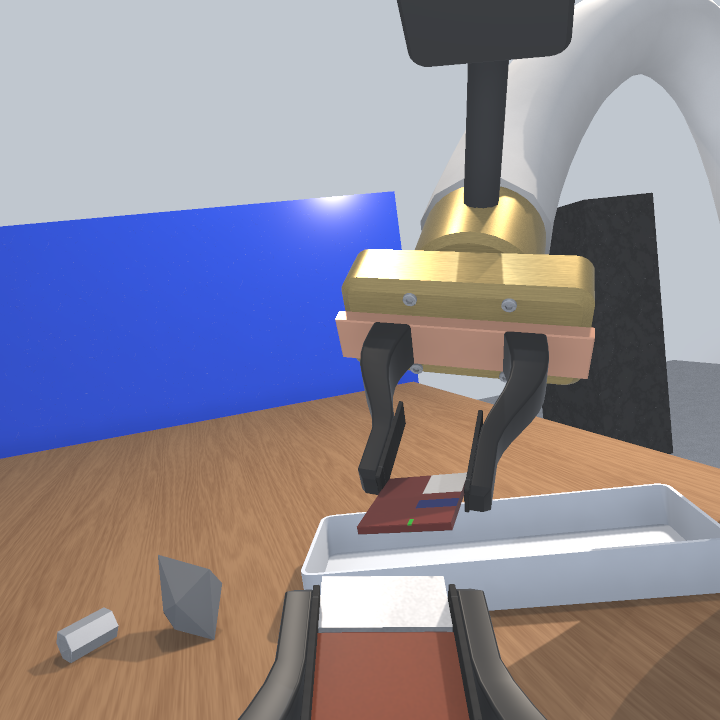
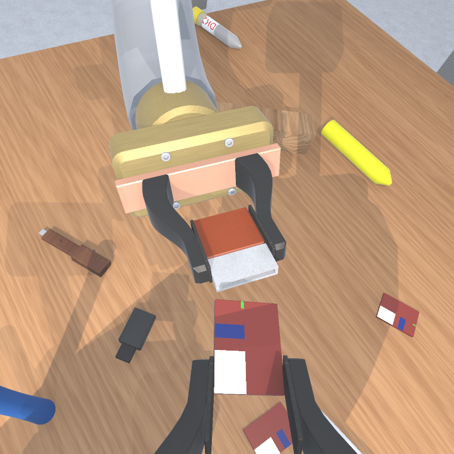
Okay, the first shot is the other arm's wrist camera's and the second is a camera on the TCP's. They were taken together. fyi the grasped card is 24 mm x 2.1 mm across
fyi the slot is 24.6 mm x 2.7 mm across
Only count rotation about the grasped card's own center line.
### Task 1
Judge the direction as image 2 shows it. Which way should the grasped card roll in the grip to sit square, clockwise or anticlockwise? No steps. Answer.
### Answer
Anticlockwise
